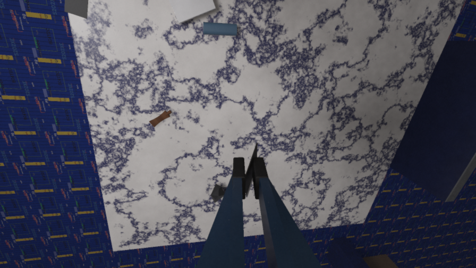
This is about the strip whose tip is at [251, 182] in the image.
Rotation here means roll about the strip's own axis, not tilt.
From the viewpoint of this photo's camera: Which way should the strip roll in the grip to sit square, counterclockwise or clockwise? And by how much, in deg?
Counterclockwise, 20 degrees
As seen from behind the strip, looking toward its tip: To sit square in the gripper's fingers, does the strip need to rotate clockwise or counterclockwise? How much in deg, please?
Counterclockwise, 20 degrees
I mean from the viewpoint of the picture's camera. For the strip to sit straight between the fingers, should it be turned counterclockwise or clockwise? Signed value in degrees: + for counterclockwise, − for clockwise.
20
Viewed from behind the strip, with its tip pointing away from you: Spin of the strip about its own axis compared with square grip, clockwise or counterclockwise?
Clockwise
